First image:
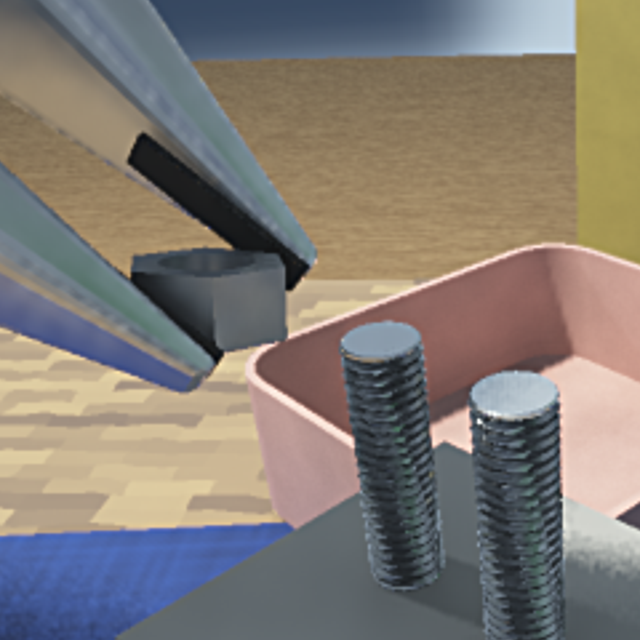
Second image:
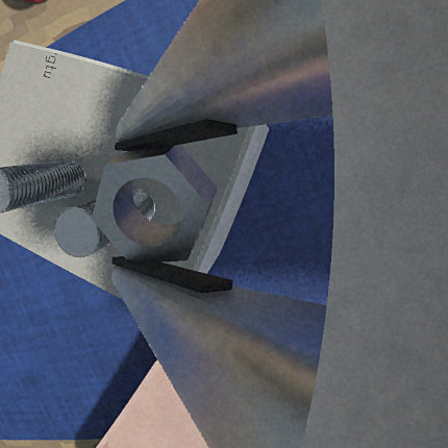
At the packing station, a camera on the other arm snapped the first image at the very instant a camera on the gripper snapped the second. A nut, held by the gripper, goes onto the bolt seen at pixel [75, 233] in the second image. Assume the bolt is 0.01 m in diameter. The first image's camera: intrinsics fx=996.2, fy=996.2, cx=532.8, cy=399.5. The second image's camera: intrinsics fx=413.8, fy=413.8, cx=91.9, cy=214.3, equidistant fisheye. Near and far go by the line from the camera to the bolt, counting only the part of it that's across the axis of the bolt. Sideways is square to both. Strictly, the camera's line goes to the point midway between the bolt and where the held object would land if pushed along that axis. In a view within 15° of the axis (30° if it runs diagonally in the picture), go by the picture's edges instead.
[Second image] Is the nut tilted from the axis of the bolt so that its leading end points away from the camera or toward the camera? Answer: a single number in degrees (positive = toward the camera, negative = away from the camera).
+5

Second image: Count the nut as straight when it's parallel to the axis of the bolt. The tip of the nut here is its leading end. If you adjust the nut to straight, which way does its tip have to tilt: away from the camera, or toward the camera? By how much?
Away from the camera, 5 degrees
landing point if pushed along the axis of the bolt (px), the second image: (166, 193)
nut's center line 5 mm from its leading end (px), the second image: (153, 204)
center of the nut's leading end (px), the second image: (162, 194)
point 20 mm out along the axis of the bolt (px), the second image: (11, 259)
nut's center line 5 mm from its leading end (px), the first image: (209, 291)
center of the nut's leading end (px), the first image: (212, 334)
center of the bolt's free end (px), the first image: (380, 338)

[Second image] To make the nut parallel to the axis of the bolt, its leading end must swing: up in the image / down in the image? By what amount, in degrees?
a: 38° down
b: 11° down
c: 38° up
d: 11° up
b

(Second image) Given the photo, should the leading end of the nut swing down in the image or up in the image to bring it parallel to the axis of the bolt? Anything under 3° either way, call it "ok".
down
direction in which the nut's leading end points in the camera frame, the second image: [0.42, -0.36, 0.83]
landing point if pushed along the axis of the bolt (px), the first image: (215, 349)
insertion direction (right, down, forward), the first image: [0.03, 0.87, 0.50]

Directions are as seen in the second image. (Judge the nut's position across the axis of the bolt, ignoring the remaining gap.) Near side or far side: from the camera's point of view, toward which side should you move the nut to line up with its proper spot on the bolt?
Far side

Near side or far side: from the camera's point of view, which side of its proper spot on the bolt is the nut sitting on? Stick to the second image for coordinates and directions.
Near side
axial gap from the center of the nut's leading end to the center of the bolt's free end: 1.9 mm
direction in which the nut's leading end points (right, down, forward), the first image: [-0.04, 0.95, 0.32]
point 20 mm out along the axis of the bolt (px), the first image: (360, 171)

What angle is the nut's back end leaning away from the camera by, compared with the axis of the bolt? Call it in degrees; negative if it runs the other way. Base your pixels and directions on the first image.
+10

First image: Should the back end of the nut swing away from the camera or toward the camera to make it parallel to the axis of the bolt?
toward

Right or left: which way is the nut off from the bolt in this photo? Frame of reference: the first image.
It's off to the left.

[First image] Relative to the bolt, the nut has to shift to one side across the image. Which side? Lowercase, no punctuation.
right
